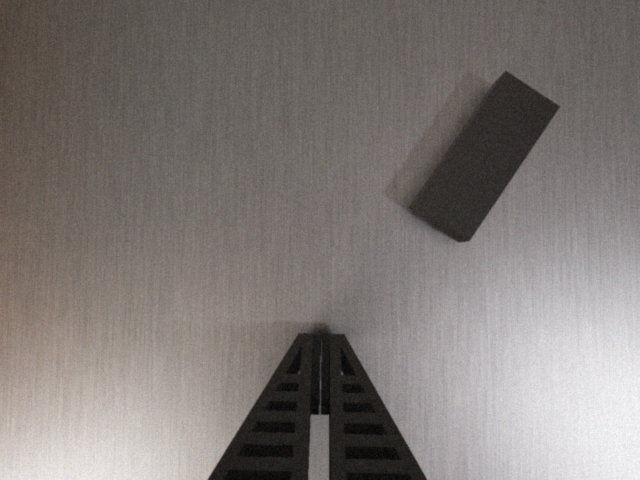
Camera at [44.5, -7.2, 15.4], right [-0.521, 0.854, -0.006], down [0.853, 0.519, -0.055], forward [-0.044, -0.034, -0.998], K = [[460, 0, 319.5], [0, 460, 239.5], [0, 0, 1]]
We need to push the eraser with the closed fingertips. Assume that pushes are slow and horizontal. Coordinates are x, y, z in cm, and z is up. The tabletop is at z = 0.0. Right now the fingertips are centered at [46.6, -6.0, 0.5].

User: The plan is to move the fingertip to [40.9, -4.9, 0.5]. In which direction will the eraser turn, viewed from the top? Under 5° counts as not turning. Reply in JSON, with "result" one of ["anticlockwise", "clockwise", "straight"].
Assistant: {"result": "straight"}

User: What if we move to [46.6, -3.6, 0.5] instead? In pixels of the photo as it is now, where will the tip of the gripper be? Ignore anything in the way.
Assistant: [384, 380]

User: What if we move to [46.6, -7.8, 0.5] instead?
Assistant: [272, 311]
